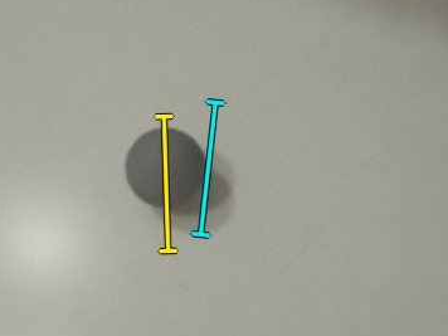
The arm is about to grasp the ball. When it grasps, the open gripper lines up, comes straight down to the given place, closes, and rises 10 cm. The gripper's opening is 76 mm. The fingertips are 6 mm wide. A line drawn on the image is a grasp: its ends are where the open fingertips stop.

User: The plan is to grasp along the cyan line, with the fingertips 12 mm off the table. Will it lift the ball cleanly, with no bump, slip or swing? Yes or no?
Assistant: No
